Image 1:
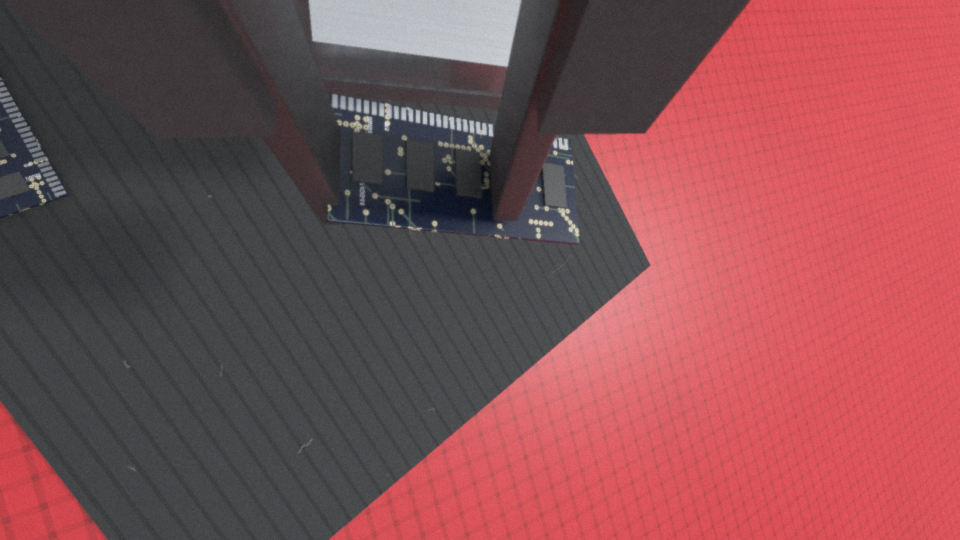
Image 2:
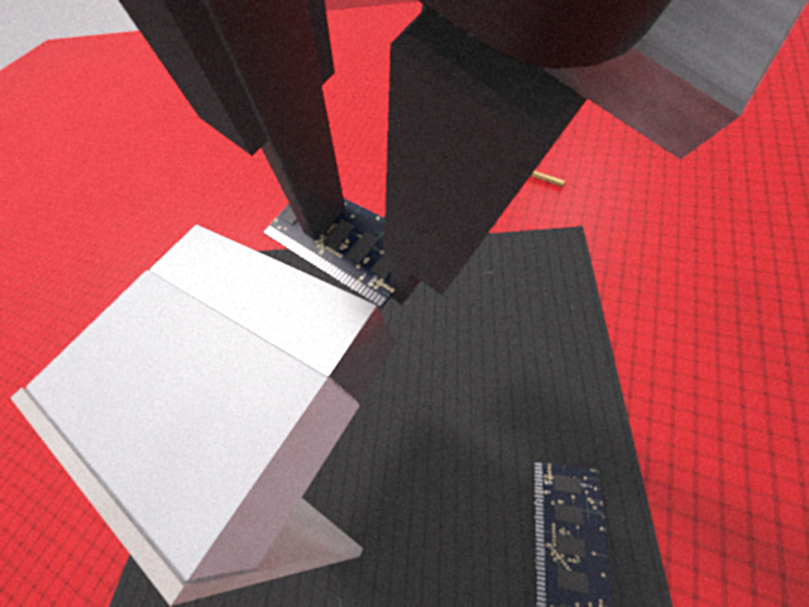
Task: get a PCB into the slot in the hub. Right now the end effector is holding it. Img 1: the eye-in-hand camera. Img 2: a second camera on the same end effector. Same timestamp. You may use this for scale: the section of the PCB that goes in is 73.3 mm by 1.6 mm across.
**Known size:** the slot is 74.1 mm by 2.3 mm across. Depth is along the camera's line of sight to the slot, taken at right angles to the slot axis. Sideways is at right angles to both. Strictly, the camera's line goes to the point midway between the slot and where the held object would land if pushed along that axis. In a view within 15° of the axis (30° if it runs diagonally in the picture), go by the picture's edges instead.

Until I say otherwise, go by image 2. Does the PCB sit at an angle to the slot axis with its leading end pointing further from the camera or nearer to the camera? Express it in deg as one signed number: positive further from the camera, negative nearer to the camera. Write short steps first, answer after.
Leading end at (315, 266)
30 mm back along its center line: (360, 214)
If it were straight, that would be at (356, 216)
The difference has a component of 5.2 px nearer to the camera
At about 1.06 px/mm, that's 5.2 / 1.06 = 4.9 mm
Its back end leans asin(4.9 / 30) = 9° that way, so its leading end points further from the camera
Final answer: 9
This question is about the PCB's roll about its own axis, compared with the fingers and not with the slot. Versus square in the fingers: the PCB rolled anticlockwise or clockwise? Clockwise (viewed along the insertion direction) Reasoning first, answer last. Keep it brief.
Across its leading end, its midline runs from (265, 234) to (377, 306)
Square in the fingers, that would run from (251, 217) to (383, 316)
So it's rolled about 22° clockwise
Final answer: clockwise
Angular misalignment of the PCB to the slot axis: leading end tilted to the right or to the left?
left
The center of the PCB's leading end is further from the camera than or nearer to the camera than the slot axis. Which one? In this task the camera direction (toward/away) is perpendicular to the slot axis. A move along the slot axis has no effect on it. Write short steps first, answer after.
Image 2: leading end at (315, 266), slot at (305, 290)
Image 1: leading end at (461, 119), slot at (452, 90)
Let g be the gap along the axis, d the offset away from image 2's camera, and s the offset to the right in image 2
s ≈ -2.7 mm
In image 2 it looks 10.7 mm out along the axis: 0.97 g - 0.23 d = 10.7
In image 1 it looks 7.9 mm out along the axis: 0.93 g + 0.36 d + 0.09 s = 7.9
Solving: g = 10.2 mm, d = -3.6 mm
Final answer: nearer
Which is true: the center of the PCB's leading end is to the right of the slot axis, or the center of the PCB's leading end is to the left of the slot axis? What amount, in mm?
left, 2.7 mm
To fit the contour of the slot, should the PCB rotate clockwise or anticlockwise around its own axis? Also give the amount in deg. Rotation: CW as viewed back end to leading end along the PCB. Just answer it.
clockwise, 2°
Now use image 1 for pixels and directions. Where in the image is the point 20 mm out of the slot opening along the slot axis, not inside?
(459, 157)
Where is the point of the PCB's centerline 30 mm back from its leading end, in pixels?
(465, 221)
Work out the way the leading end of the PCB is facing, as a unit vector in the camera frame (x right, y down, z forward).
[-0.04, -0.98, 0.21]
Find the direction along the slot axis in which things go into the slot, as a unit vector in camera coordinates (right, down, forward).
[-0.11, -0.99, 0.06]
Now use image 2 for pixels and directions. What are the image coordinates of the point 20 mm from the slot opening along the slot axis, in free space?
(333, 255)
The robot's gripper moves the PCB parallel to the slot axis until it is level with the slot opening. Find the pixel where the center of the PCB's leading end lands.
(300, 285)
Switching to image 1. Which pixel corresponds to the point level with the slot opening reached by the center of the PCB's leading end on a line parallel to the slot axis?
(457, 84)
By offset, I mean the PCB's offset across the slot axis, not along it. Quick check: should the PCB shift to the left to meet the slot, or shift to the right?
It should shift to the left.
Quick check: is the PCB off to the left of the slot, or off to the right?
It's off to the right.
